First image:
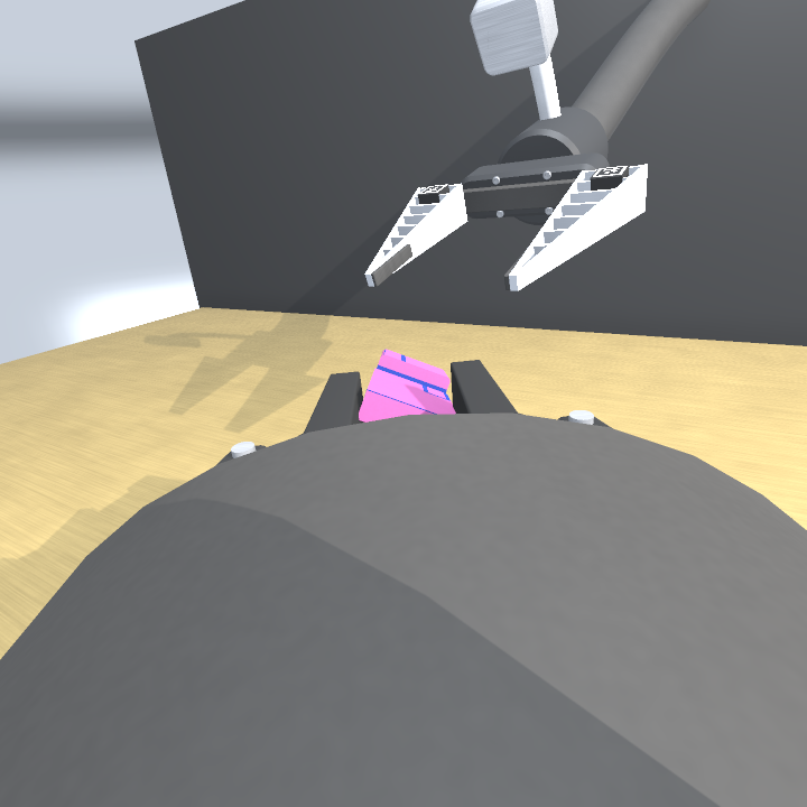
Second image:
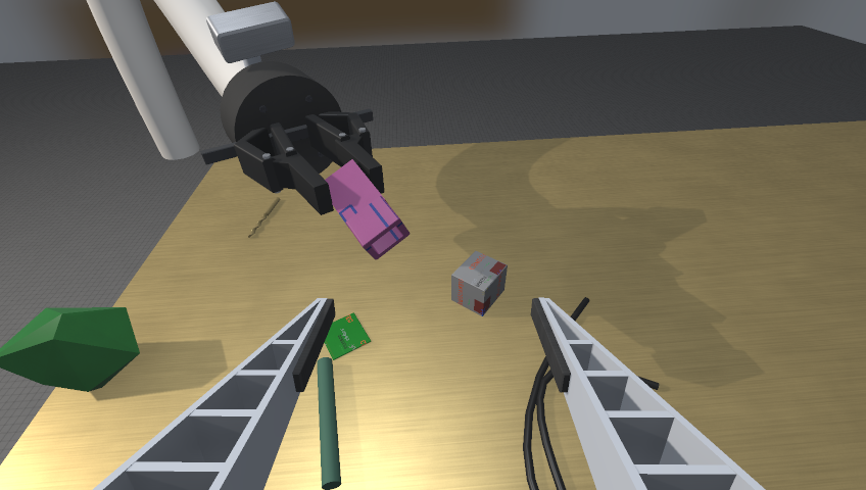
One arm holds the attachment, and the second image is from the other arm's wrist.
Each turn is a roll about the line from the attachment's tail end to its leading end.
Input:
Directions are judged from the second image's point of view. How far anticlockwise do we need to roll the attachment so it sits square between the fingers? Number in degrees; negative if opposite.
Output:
-26
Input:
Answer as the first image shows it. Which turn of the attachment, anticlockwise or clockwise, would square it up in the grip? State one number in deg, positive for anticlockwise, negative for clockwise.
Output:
26
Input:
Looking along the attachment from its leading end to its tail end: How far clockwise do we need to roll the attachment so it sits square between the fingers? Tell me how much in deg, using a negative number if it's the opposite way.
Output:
26
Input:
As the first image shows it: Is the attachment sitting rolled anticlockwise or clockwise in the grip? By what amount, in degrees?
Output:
26° clockwise
